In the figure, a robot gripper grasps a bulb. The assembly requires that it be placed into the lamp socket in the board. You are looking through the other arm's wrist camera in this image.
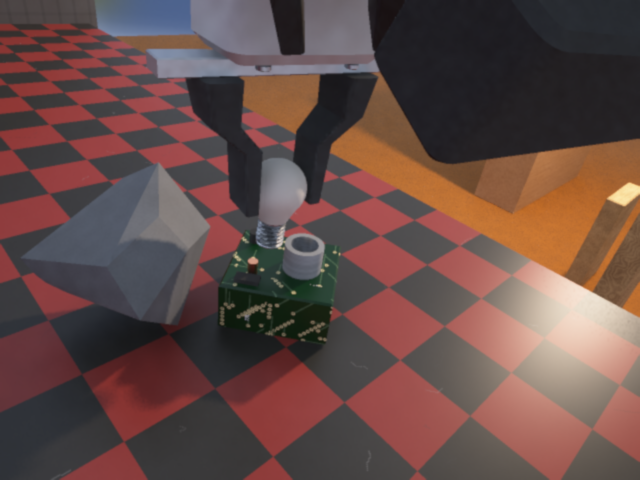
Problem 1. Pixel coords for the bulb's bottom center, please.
(268, 242)
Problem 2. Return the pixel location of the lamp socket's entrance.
(304, 244)
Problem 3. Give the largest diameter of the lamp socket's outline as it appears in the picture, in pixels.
28 px
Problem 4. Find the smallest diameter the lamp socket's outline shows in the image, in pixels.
16 px
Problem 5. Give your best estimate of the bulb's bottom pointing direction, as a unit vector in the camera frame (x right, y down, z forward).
[-0.19, 0.84, 0.50]
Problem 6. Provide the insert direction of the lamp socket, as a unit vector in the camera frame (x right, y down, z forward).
[-0.13, 0.83, 0.55]
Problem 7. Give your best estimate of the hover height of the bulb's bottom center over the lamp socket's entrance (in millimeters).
3 mm
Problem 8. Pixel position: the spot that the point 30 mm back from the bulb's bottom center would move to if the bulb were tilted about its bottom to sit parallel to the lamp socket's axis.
(274, 179)
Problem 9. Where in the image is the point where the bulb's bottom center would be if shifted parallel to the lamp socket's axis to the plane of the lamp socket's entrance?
(268, 247)
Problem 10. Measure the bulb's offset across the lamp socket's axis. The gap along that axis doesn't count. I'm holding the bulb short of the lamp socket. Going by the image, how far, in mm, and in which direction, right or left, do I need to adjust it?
16 mm, right
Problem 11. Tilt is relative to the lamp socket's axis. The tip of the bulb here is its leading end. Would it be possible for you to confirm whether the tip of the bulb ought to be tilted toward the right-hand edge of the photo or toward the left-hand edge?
It ought to be tilted toward the right-hand edge.
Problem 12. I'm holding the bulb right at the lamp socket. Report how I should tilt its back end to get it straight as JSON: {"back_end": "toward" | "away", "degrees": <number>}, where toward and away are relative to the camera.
{"back_end": "toward", "degrees": 2.5}
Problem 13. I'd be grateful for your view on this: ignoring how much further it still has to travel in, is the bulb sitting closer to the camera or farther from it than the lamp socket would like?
closer
